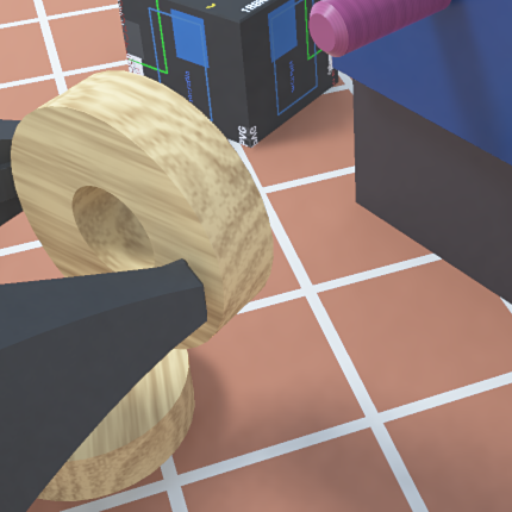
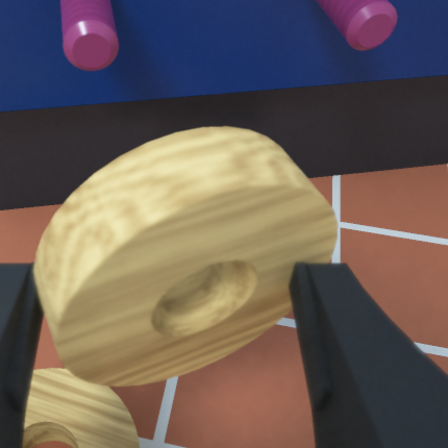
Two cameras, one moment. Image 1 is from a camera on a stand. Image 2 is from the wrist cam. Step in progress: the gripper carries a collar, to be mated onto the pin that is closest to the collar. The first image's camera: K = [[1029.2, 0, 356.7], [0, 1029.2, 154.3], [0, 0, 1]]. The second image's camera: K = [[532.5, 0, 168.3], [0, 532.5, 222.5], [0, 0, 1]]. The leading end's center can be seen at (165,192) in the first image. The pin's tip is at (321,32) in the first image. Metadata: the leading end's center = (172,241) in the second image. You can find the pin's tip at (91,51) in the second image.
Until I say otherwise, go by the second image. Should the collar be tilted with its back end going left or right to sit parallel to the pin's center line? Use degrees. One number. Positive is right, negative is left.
-14
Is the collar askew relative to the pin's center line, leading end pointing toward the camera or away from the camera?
Toward
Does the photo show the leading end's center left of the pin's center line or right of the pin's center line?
Right
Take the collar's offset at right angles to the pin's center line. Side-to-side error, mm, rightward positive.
9.1 mm
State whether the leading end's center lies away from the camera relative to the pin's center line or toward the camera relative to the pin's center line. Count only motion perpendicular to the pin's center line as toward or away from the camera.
Away
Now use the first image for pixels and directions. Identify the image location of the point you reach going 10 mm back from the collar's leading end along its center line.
(126,222)
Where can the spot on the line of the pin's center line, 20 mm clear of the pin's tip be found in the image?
(244,66)
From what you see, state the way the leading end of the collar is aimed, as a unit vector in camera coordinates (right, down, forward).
[0.56, -0.49, 0.67]
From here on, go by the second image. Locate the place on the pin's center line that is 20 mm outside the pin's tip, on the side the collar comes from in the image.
(98,104)
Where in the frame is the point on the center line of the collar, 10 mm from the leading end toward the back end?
(196,283)
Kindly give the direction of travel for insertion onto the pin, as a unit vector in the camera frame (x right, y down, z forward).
[-0.16, -0.73, 0.66]
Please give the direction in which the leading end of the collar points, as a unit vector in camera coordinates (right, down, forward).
[-0.39, -0.69, 0.60]
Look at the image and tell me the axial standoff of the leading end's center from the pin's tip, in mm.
46.6 mm
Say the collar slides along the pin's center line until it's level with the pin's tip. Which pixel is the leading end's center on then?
(139,91)
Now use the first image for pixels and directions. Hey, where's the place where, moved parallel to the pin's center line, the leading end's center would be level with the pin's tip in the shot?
(356,98)
